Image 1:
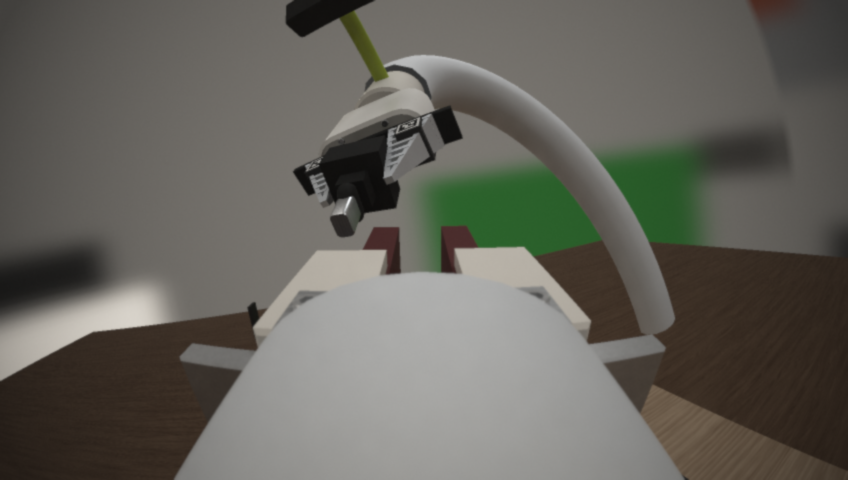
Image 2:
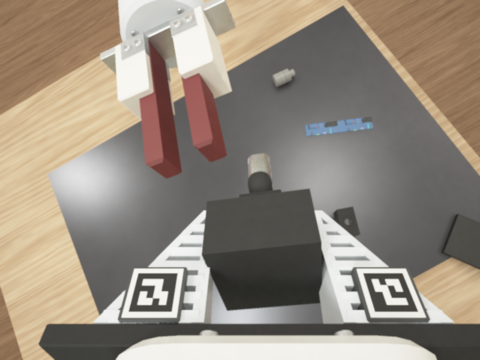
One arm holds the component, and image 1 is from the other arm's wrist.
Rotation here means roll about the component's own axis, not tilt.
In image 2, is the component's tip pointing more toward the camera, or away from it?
away

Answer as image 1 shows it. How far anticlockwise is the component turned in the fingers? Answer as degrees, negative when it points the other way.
-10

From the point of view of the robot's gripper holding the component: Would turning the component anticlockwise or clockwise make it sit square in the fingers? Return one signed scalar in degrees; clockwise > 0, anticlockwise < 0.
10

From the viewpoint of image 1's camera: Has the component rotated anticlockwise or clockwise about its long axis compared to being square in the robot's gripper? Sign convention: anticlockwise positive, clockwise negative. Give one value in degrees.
-10

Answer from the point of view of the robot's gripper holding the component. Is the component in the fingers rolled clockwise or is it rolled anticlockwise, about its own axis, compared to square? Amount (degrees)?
10 degrees anticlockwise
